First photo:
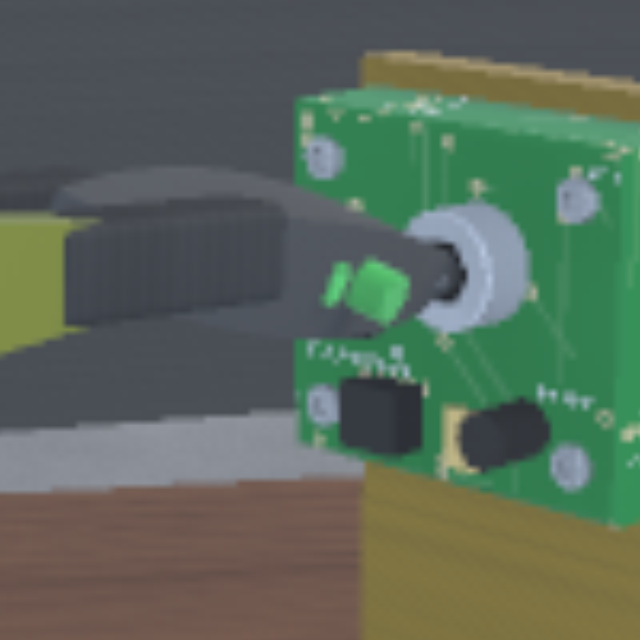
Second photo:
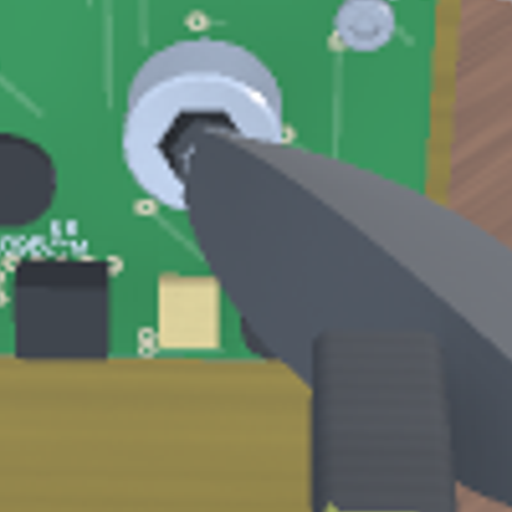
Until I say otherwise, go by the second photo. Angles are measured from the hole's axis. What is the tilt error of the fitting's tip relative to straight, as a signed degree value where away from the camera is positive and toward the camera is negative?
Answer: +15.3°

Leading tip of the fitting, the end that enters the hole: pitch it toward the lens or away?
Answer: Toward the lens

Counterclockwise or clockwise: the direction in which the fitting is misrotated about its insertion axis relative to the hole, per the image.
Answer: clockwise

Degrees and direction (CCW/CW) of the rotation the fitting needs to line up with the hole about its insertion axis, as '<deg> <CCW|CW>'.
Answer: 16.2 CCW

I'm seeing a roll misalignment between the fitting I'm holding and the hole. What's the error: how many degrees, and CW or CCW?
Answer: 16.2° CW

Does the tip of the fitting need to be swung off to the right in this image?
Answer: Yes.
